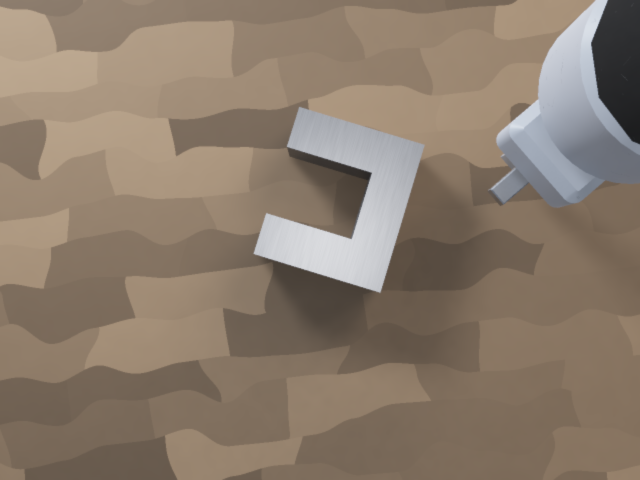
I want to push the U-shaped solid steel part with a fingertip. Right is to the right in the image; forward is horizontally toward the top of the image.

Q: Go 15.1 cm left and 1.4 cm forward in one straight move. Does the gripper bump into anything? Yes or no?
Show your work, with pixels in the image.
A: Path of the gripper's tip: [514, 159] to [258, 135]
Height above the table: 1.8 cm to 1.8 cm
After 4.6 cm, a finger hits the U-shaped solid steel part at [423, 147].
Answer: Yes
